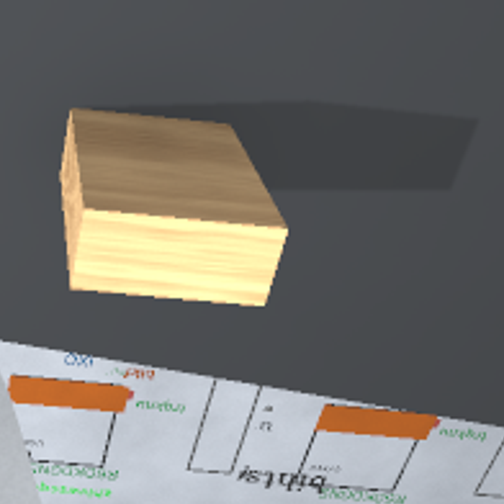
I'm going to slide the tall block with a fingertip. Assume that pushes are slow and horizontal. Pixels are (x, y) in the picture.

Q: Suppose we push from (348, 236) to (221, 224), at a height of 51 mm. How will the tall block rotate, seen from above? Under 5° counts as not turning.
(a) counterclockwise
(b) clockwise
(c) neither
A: c

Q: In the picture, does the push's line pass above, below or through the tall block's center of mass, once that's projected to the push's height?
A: Through it

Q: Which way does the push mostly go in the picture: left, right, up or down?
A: left
